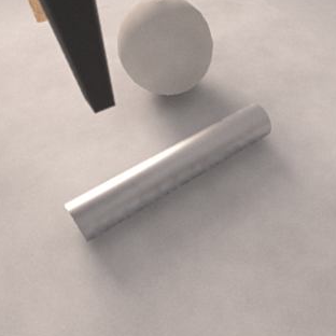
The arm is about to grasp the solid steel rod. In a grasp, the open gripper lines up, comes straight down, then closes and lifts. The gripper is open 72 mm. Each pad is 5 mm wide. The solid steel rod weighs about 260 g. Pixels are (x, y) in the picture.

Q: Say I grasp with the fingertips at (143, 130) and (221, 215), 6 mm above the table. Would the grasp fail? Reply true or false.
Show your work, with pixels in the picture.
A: Way in: clear.
The fingers overlap it by 13 mm from their tips.
Width at the pads: 19 mm
Once gripped, the pads press on it head-on.
Weight: about 260 g
Center of mass: (177, 165), 1 mm horizontally from the middle of where it's gripped
The pads can hold that.
Answer: false
